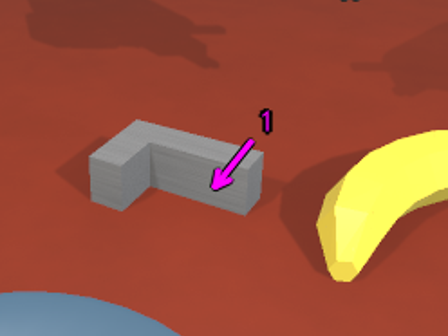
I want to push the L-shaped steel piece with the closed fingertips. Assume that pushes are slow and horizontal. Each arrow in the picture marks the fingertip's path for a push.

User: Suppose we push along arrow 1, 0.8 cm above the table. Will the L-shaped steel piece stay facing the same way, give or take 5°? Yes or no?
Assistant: No
